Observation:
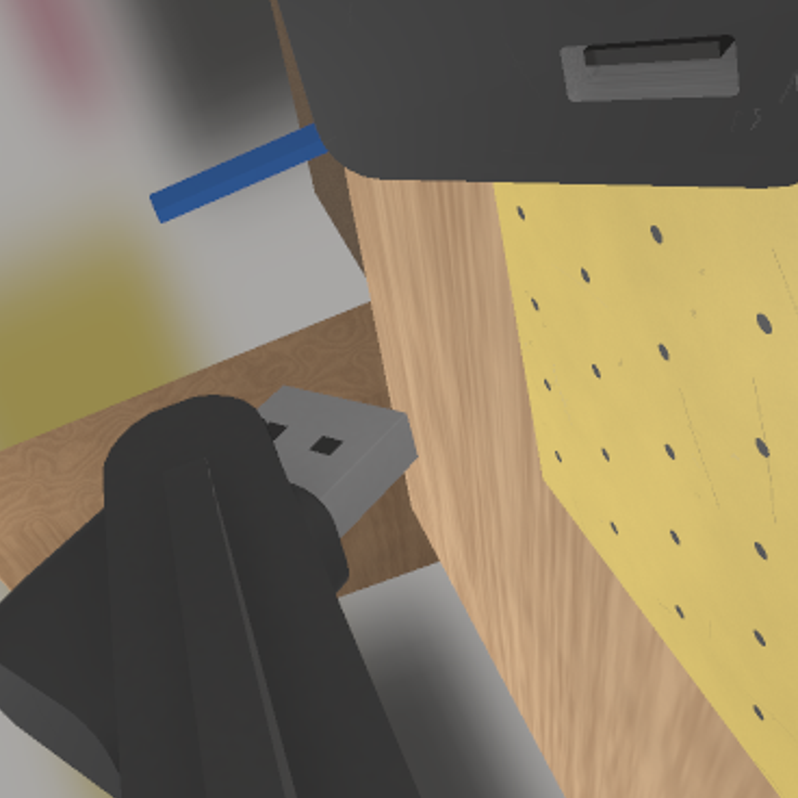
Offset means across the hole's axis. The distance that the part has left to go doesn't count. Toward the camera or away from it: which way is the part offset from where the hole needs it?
Away
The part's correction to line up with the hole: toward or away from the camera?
Toward
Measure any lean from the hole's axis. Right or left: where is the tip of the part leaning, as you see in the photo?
right
